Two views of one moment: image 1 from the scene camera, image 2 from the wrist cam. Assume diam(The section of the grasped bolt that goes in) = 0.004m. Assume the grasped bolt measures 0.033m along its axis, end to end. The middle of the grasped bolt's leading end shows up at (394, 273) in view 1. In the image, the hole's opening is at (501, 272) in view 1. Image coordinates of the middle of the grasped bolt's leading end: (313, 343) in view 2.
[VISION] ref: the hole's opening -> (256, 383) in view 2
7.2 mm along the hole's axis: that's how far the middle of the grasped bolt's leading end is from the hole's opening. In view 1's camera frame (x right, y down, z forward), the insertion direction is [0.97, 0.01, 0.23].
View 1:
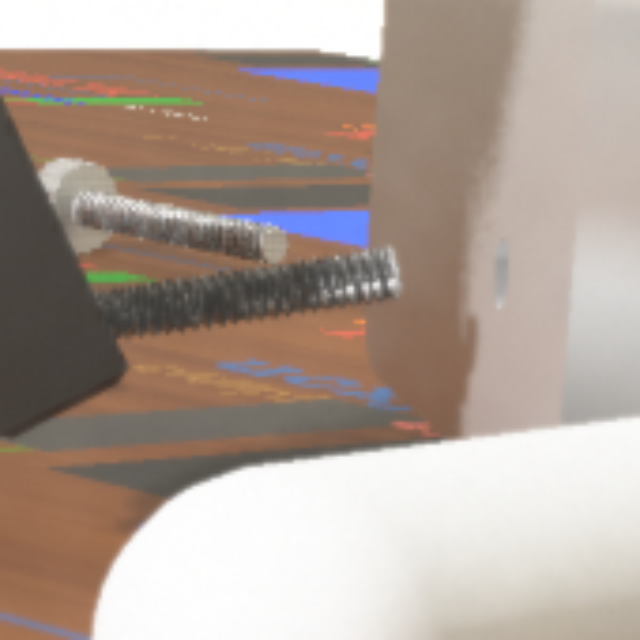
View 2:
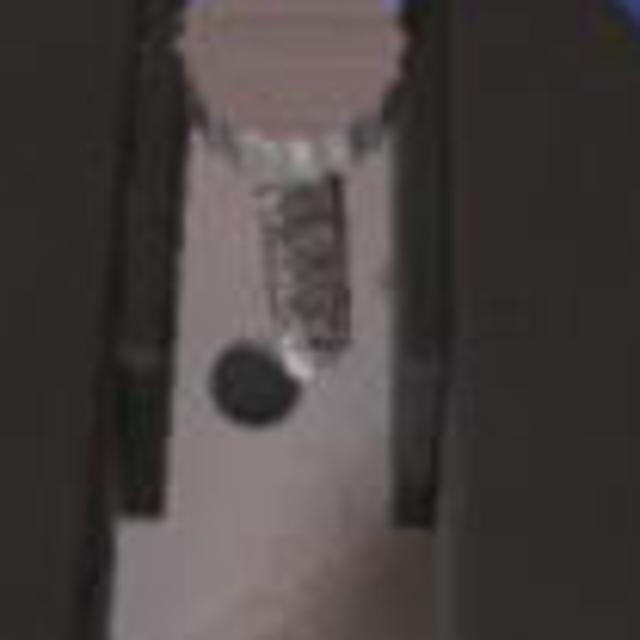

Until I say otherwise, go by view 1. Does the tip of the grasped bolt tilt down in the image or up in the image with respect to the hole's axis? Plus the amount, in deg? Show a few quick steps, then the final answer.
Tip at (394, 273)
20 mm back along its center line: (118, 314)
If it were straight, that would be at (113, 256)
The difference has a component of 57.4 px down in the image
At about 14.45 px/mm, that's 57.4 / 14.45 = 4.0 mm
Its back end leans asin(4.0 / 20) = 12° that way, so its tip points up in the image
Answer: up, 12°
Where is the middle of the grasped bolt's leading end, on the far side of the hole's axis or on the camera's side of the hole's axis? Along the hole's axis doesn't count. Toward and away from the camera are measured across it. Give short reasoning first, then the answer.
Tip at (394, 273), hole at (501, 272)
Gap along the axis ≈ 7.2 mm
Pushed straight in, it lands at (492, 279)
Its miss has a component of 8.3 px away from the camera
Scale that way ≈ 2.76 px/mm
Offset = 8.3 / 2.76 = 3.0 mm
Answer: far side
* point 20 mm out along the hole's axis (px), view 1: (221, 256)
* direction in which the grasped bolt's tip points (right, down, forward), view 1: [0.96, -0.19, 0.22]
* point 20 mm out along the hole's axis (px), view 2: (255, 306)
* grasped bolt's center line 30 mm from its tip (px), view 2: (293, 74)
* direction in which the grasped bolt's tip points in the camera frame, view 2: [0.04, 0.44, 0.90]
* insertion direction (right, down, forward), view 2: [-0.01, 0.26, 0.97]
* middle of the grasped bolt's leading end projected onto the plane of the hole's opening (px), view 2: (311, 370)
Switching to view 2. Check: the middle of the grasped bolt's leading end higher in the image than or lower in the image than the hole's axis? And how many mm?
higher, 0.7 mm
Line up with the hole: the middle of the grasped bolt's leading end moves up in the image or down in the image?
down
